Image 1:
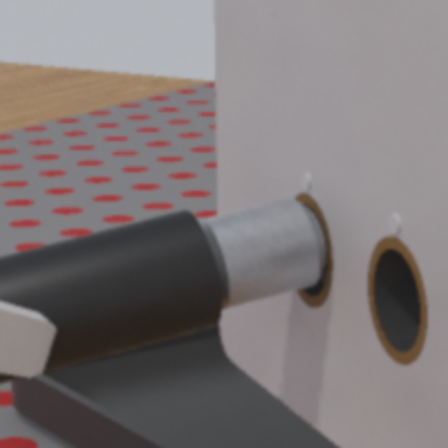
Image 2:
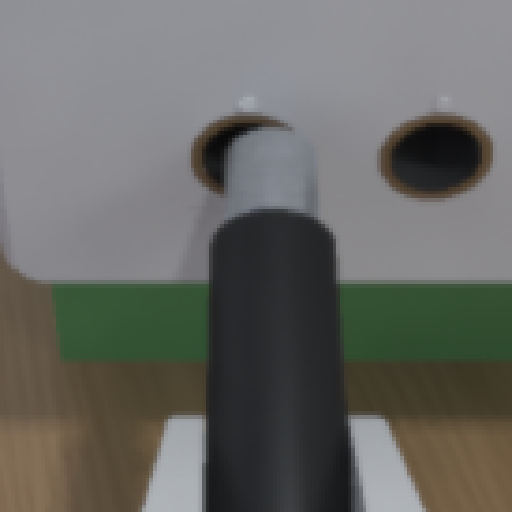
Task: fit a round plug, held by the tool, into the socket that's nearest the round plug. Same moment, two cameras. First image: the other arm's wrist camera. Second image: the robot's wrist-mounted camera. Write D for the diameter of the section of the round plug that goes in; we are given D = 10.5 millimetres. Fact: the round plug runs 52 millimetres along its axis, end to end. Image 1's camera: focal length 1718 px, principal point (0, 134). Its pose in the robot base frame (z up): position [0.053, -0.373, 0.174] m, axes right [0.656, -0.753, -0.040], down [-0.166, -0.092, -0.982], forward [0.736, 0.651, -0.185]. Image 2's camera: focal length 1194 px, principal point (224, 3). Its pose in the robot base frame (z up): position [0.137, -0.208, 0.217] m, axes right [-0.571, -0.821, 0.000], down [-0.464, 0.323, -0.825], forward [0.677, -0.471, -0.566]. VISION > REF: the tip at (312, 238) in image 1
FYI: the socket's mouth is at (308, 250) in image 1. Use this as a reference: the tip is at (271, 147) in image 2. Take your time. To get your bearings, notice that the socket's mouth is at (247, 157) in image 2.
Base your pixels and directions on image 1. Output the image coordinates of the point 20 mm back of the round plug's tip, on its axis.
(149, 280)
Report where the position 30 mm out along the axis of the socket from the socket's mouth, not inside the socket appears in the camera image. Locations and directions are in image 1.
(62, 276)
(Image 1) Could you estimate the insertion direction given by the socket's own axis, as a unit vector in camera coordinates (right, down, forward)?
[0.97, -0.08, 0.23]
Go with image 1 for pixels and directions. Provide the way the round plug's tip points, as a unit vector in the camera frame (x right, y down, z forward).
[0.95, -0.23, 0.19]
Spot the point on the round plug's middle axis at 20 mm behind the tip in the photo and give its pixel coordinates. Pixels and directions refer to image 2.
(274, 295)
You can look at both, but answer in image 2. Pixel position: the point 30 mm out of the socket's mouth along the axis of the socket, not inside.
(252, 365)
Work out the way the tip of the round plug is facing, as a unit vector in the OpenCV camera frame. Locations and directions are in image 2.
[0.01, -0.68, 0.73]
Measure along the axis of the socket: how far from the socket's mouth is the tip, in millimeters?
0.7 mm
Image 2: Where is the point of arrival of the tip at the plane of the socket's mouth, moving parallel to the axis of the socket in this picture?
(271, 143)
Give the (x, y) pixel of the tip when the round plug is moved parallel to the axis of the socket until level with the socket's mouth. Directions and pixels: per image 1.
(318, 237)
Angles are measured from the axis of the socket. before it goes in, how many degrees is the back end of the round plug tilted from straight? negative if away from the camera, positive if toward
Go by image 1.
-3°
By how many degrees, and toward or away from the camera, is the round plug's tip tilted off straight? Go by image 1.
3 degrees, toward the camera.
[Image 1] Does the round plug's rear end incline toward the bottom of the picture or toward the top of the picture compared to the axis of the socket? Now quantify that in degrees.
8 deg down
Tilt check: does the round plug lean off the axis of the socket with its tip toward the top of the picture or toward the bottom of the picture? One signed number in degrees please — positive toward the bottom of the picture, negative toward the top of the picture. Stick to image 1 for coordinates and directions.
-8
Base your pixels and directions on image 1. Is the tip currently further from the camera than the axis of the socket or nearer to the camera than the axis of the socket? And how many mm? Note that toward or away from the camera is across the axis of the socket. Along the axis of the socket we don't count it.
3.3 mm nearer
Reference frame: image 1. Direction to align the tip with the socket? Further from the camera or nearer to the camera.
Further
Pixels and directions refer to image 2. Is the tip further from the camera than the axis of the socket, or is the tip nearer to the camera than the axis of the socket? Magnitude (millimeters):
2.1 mm nearer
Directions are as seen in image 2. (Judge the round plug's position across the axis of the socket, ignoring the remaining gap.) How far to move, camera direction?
2.1 mm away from the camera.
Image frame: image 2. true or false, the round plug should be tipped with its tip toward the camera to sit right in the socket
false
